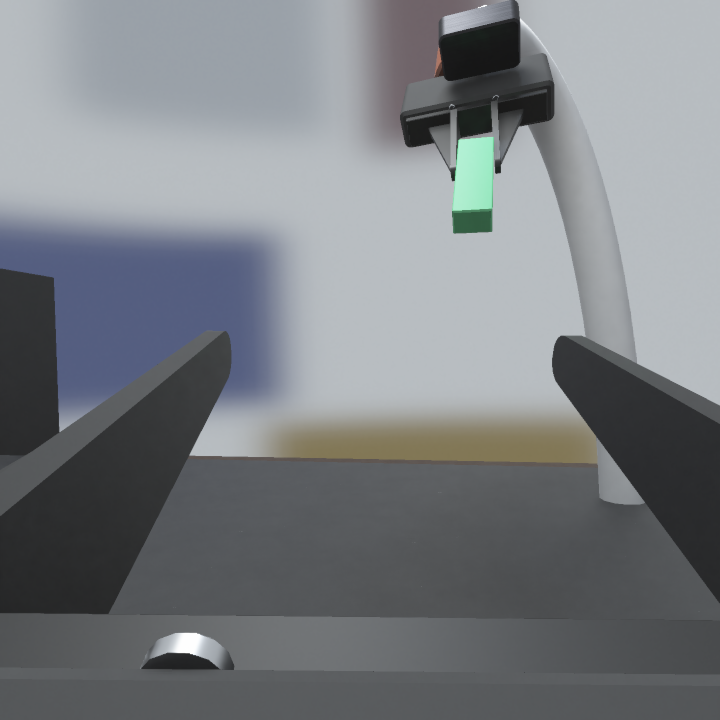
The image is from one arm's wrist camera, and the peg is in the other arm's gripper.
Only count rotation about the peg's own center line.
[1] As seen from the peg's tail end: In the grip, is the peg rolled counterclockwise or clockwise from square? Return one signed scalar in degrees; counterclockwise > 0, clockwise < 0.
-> +5
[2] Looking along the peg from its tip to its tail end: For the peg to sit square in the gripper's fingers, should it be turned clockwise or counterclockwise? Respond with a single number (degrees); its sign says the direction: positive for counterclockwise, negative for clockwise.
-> +5
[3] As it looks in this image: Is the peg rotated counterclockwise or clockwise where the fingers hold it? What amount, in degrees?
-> Clockwise, 5°
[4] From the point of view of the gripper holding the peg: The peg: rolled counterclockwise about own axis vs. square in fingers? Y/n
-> Yes
